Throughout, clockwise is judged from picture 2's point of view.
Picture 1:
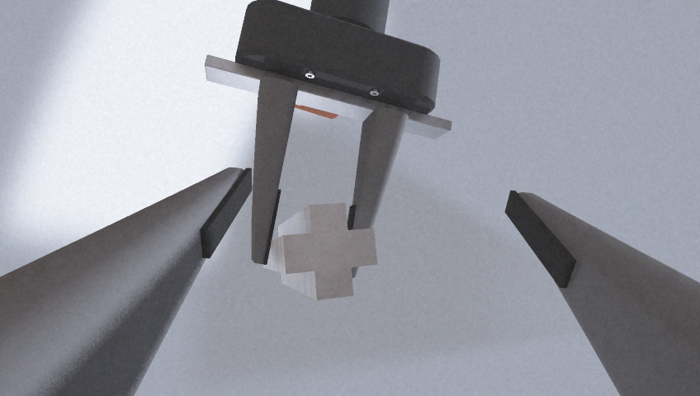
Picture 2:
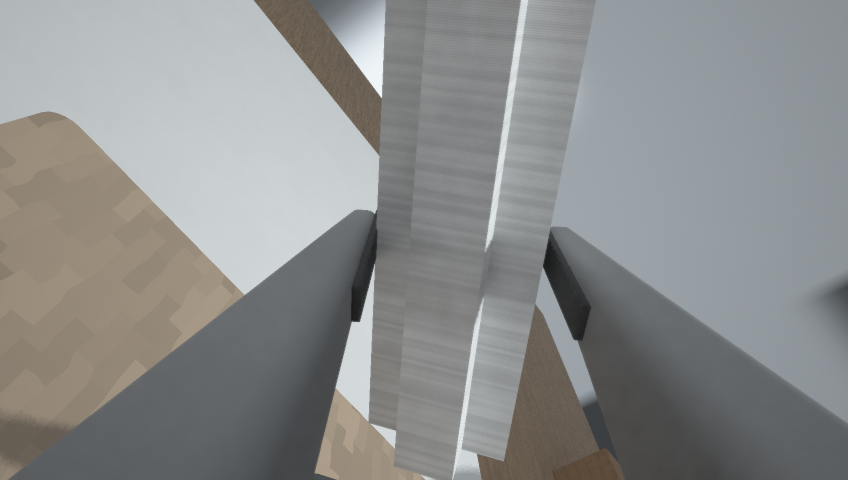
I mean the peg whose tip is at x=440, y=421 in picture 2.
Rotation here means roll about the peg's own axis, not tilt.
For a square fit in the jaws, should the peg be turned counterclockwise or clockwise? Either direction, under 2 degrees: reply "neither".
counterclockwise
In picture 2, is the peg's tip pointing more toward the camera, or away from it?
away
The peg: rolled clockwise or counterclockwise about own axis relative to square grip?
clockwise
